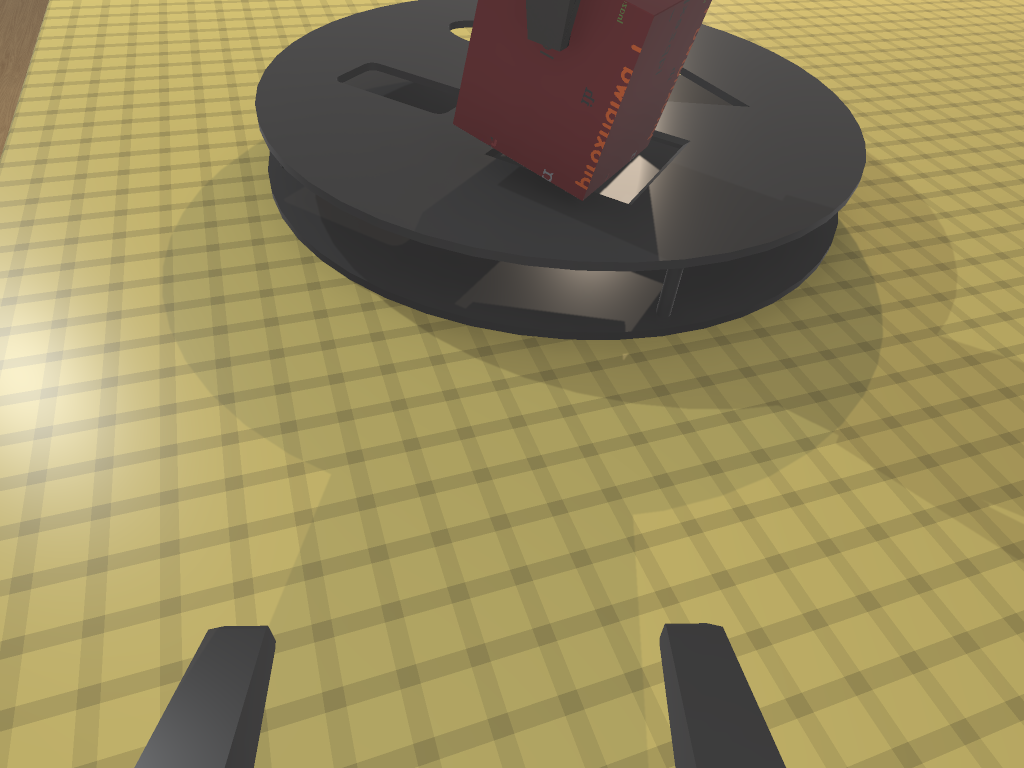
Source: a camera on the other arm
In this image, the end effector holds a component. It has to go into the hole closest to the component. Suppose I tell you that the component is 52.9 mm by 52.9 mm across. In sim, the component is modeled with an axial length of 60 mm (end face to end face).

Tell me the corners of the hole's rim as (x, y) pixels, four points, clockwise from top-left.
[492, 153], [560, 103], [684, 141], [628, 200]
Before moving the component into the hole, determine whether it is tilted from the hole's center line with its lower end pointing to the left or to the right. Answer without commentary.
left
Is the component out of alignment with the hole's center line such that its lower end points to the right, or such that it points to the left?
left
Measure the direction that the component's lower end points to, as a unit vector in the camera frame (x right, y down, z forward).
[-0.24, 0.63, 0.74]
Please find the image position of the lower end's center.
[554, 136]
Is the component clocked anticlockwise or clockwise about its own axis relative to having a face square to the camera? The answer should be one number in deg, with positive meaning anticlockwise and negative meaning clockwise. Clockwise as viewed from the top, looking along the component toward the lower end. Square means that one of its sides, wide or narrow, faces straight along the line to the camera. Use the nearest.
-21.1
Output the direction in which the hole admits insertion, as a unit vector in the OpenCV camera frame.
[-0.06, 0.71, 0.71]
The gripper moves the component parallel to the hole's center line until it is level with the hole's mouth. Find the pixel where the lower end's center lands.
[552, 158]
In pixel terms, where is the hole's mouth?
[591, 147]
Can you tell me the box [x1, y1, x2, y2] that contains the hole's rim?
[492, 103, 684, 200]
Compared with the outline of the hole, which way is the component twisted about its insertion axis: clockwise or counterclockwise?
It's twisted clockwise.
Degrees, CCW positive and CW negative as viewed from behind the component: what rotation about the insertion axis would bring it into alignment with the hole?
1.7°
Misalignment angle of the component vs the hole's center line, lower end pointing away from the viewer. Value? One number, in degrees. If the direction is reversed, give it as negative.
3.2
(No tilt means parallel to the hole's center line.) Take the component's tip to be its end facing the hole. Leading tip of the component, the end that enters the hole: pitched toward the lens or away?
Away
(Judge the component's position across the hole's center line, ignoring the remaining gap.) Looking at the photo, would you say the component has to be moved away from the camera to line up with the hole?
Yes
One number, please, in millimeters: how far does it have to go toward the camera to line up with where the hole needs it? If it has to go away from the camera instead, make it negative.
-12 mm
